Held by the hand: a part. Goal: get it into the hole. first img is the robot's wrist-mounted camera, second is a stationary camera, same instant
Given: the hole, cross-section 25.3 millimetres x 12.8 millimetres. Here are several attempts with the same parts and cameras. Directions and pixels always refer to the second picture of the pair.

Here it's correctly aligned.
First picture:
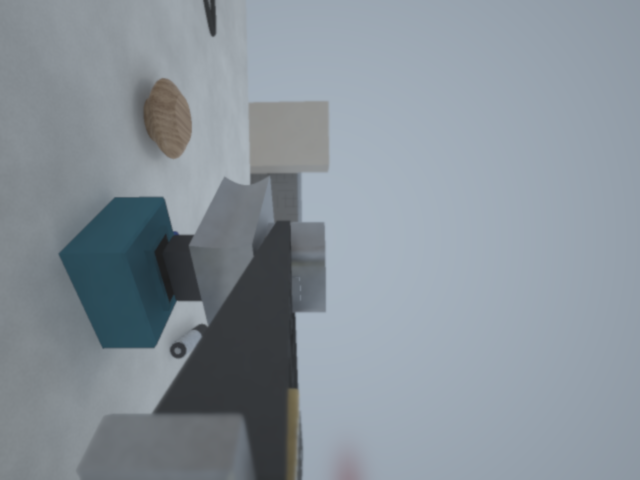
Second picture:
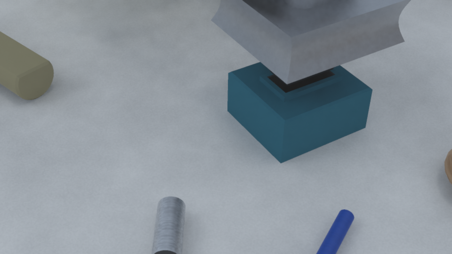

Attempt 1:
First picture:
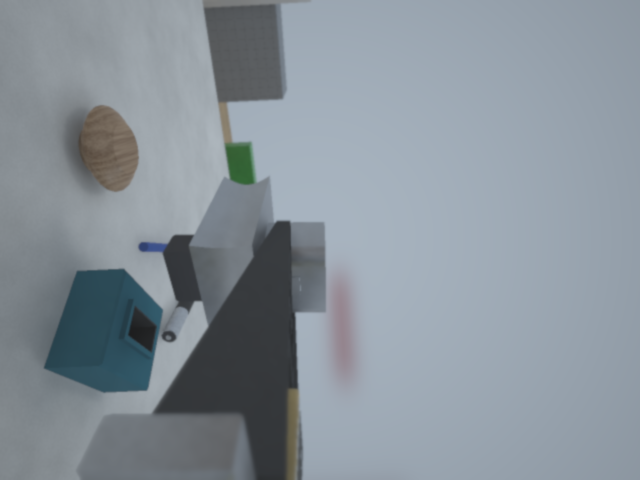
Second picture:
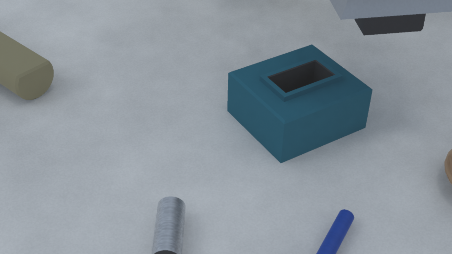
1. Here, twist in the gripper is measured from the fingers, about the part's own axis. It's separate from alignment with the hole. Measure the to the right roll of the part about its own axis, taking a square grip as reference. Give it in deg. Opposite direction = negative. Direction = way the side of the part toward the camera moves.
0

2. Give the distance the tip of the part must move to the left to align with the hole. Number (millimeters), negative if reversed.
32.4

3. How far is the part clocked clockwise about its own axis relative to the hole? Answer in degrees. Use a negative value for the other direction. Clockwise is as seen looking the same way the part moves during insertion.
24

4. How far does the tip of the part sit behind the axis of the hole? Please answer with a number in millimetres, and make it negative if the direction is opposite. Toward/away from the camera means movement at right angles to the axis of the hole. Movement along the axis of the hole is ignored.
11.3

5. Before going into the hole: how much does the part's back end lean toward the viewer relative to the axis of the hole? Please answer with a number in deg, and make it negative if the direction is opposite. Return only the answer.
-1

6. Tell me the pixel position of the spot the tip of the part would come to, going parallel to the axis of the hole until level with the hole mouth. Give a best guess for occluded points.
(379, 71)

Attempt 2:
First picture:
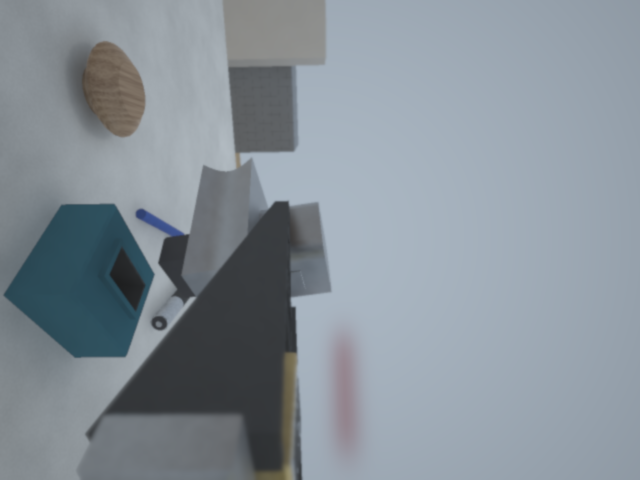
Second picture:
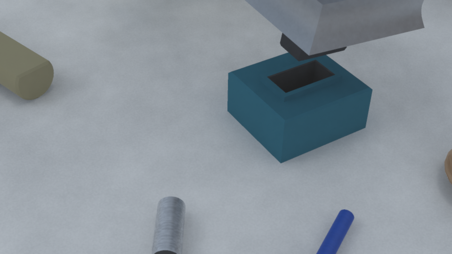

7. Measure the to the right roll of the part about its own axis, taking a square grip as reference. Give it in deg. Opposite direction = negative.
16

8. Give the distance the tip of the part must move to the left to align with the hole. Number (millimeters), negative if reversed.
3.5

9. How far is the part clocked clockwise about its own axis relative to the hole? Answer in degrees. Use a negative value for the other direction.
-1

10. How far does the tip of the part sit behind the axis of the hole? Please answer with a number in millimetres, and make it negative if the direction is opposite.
-4.0

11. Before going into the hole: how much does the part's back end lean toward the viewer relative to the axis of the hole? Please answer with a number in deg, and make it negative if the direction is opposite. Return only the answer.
-1

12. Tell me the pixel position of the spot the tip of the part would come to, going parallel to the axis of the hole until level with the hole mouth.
(308, 81)
